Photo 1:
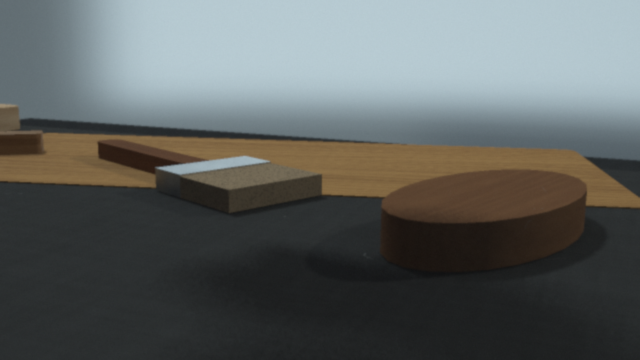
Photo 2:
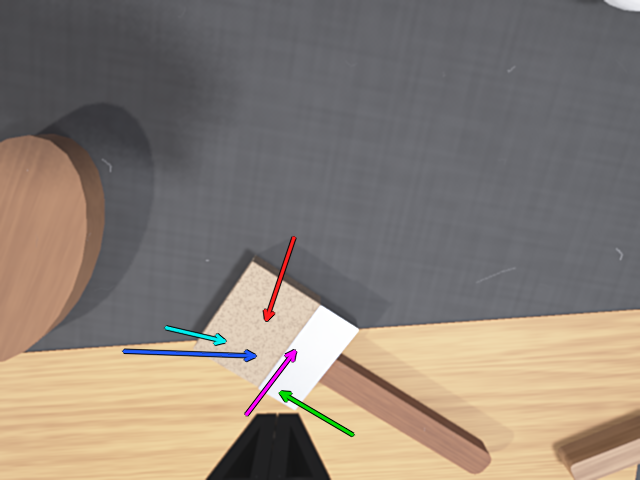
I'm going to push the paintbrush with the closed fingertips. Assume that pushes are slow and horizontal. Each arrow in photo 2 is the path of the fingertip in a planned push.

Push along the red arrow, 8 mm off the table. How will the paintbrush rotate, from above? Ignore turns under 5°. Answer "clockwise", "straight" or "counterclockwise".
counterclockwise
